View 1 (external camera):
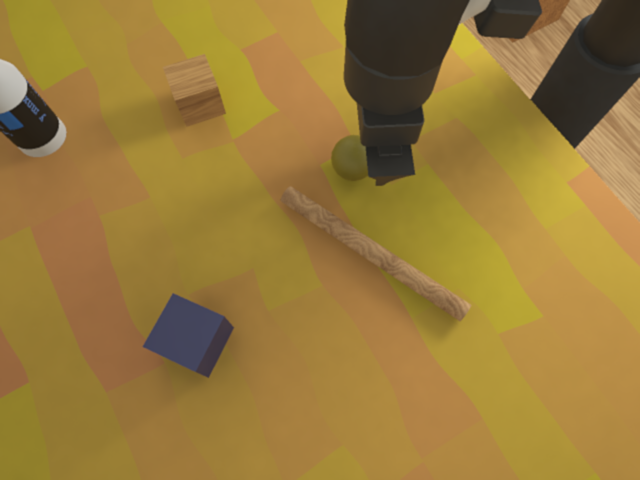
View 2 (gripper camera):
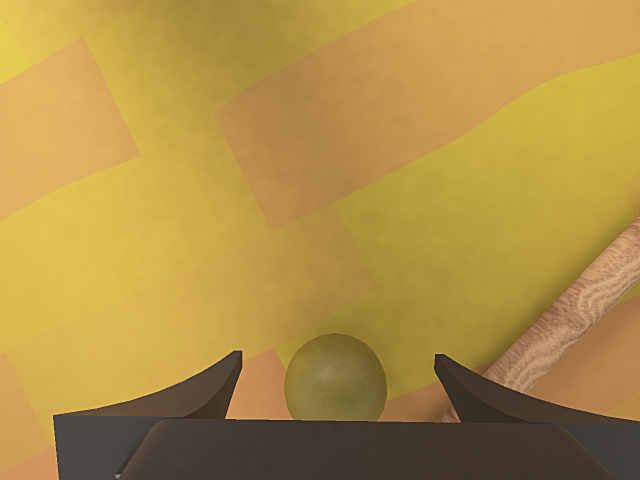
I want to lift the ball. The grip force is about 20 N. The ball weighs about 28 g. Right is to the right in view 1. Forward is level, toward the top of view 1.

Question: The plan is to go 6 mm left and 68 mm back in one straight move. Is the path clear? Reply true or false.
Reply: false
